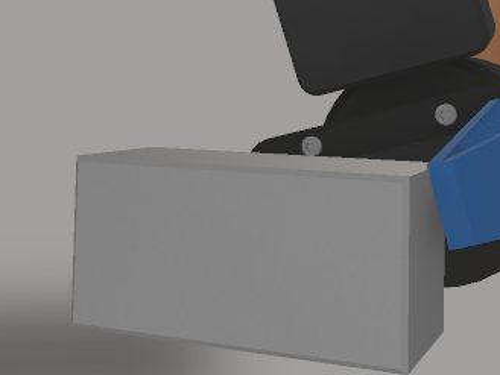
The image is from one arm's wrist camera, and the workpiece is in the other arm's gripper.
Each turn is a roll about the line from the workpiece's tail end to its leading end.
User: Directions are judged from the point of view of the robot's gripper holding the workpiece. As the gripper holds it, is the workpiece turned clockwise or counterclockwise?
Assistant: Counterclockwise

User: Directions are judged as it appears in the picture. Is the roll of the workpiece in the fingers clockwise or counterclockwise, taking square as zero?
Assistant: Clockwise

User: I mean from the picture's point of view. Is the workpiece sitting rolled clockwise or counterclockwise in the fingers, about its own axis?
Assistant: Clockwise

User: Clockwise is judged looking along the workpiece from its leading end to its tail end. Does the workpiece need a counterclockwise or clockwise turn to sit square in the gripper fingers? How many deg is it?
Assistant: 15.4° counterclockwise
